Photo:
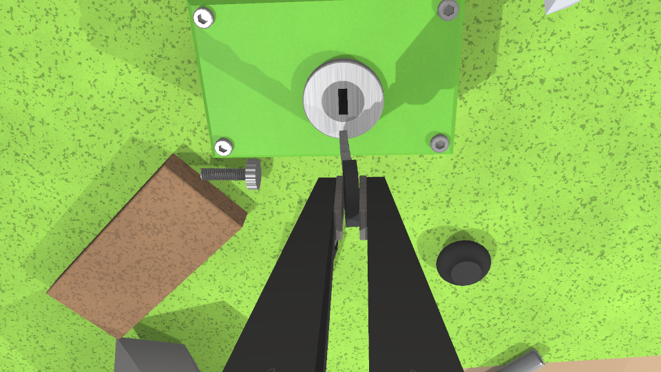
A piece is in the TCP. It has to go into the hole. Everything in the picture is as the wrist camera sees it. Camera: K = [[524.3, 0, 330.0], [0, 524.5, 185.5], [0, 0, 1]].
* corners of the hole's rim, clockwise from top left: (337, 88), (347, 88), (347, 114), (338, 114)
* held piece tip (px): (343, 136)
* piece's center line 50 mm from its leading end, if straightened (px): (336, 212)
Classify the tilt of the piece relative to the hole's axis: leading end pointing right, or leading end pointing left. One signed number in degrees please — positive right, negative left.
-5
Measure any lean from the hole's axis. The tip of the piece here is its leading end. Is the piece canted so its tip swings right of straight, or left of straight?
Left
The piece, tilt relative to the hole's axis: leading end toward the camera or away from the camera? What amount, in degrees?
away, 1°
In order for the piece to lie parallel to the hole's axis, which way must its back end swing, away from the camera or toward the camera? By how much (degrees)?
away, 1°
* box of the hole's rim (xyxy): [337, 88, 347, 114]
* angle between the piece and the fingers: 5°
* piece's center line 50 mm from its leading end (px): (353, 210)
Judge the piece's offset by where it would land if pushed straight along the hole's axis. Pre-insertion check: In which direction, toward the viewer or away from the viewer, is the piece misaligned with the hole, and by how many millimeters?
Away from the viewer, 11.8 mm
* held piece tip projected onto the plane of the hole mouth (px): (343, 133)
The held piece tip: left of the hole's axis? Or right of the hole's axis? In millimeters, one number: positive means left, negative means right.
-1.1
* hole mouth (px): (343, 101)
